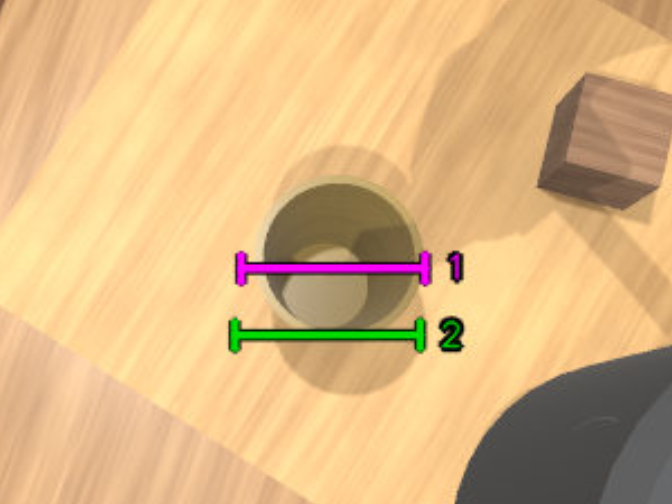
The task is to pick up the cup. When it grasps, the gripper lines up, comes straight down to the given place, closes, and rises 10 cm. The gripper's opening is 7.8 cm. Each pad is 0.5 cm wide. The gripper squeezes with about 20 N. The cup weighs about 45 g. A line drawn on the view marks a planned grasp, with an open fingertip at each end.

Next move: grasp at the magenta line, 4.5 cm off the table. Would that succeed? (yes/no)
yes
